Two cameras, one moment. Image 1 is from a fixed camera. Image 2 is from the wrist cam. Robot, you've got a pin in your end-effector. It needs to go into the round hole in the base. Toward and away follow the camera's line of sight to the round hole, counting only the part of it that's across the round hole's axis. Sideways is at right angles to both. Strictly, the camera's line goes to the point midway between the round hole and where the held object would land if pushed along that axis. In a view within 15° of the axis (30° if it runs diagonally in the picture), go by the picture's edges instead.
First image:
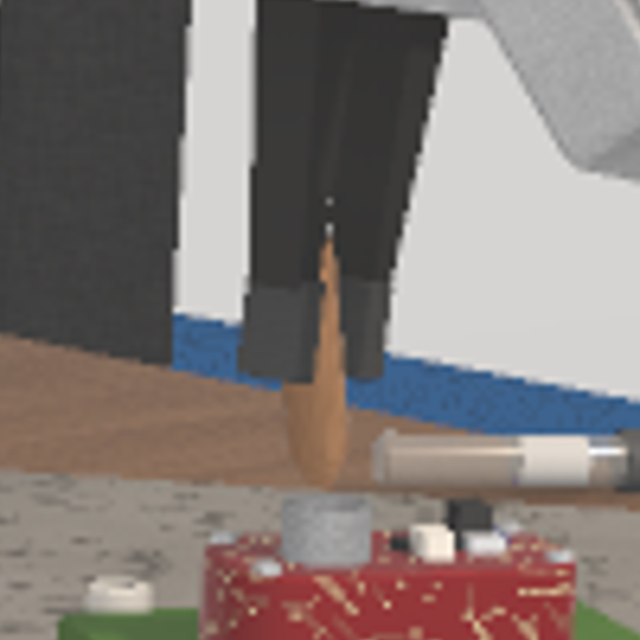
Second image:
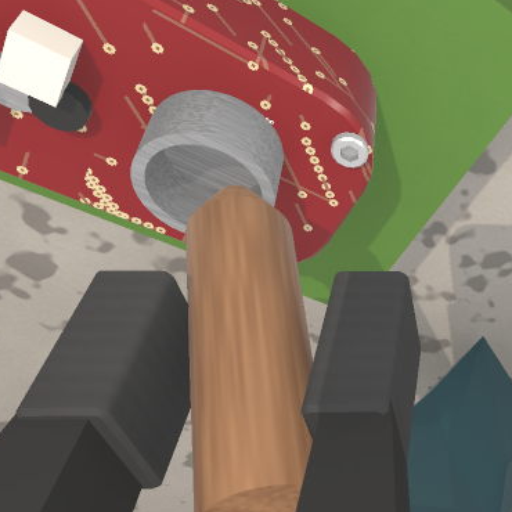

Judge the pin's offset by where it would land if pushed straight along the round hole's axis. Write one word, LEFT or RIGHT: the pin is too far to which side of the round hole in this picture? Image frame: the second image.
RIGHT
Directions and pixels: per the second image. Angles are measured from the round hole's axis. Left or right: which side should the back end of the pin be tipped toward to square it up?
Left
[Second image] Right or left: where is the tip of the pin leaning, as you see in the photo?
left
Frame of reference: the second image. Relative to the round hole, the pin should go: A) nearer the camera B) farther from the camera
B
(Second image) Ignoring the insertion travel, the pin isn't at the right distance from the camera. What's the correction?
Move it farther from the camera.
